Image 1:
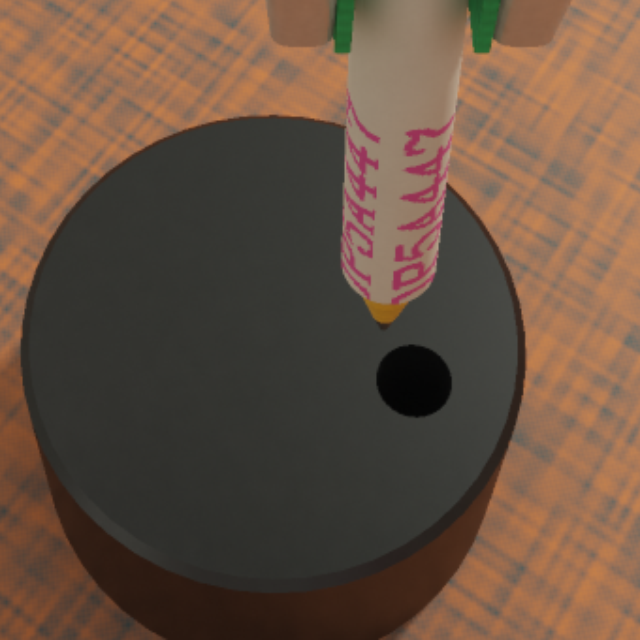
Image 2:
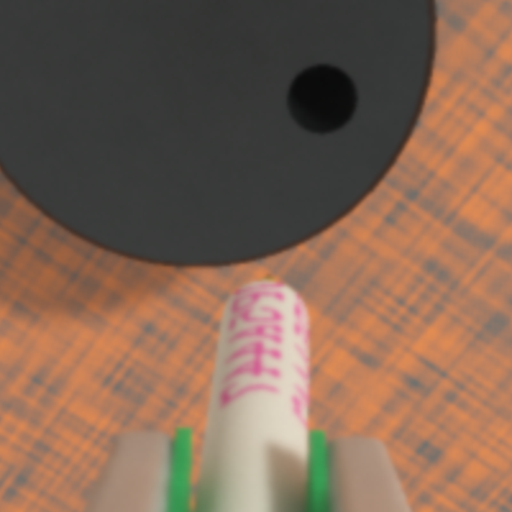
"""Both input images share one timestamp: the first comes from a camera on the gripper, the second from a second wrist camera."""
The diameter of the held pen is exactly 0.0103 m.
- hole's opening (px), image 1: (414, 380)
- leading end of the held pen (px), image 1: (383, 326)
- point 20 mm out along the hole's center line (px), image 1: (426, 319)
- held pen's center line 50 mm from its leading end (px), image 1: (403, 74)
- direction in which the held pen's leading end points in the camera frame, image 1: [0.03, 0.66, 0.75]
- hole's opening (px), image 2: (322, 99)
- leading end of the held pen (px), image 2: (268, 278)
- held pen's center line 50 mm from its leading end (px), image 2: (255, 450)
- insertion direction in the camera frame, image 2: [0.02, -0.46, 0.89]
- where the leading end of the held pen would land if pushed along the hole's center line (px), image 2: (268, 171)
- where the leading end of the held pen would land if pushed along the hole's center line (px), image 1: (362, 461)

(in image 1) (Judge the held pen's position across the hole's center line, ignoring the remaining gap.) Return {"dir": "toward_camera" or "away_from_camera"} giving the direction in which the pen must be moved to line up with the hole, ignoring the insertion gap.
{"dir": "away_from_camera"}

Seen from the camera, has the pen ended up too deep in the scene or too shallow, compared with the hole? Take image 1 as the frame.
Too shallow

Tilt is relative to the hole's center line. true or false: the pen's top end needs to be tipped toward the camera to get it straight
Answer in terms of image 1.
true

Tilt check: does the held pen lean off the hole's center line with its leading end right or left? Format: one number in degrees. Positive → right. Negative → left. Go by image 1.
2

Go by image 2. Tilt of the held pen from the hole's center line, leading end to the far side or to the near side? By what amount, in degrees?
far side, 3°

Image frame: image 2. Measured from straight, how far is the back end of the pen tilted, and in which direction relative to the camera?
3°, toward the camera
